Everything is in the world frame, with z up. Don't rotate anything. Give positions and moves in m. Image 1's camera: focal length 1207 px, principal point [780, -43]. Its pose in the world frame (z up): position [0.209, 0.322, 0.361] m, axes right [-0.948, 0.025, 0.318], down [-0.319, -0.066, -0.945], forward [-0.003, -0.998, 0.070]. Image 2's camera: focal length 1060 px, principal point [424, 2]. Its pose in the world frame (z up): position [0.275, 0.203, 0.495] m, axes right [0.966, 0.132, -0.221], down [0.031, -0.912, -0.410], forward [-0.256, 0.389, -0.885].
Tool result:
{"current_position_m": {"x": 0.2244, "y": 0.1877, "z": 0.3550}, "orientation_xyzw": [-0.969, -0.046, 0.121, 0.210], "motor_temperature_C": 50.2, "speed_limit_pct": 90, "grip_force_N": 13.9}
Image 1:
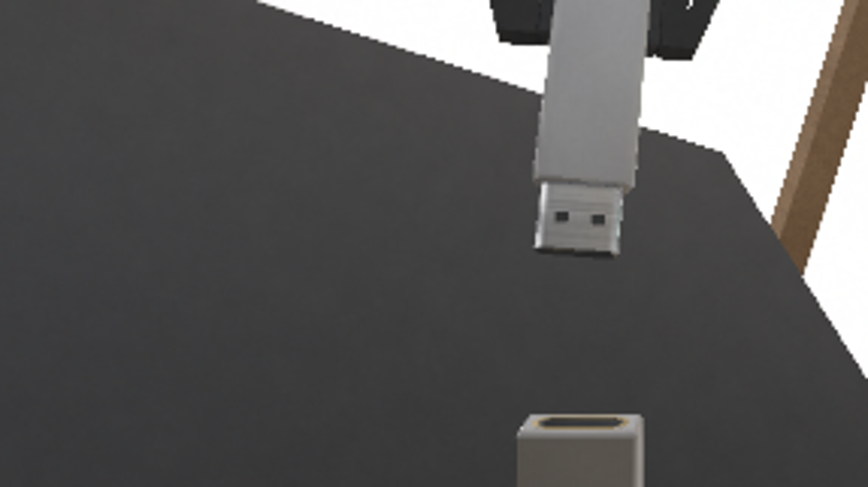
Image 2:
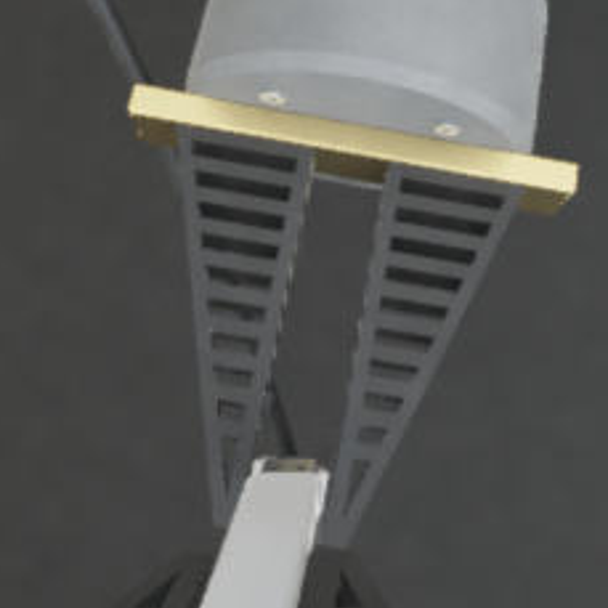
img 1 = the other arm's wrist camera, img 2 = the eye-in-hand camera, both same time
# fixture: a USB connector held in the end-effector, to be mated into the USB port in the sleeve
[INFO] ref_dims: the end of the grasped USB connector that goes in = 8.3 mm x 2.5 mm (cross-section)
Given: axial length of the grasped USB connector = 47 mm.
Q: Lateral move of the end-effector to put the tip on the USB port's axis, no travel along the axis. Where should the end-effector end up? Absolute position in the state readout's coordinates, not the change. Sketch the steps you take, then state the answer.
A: Now at {"x": 0.2244, "y": 0.1877, "z": 0.3550}
Move by {"x": -0.0002, "y": -0.0034, "z": 0.0001}
x: 0.2244 - 0.0002 = 0.2242
y: 0.1877 - 0.0034 = 0.1843
z: 0.3550 + 0.0001 = 0.3551
Answer: {"x": 0.2242, "y": 0.1843, "z": 0.3551}
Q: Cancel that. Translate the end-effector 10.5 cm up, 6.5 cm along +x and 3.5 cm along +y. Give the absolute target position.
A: {"x": 0.2894, "y": 0.2227, "z": 0.4600}
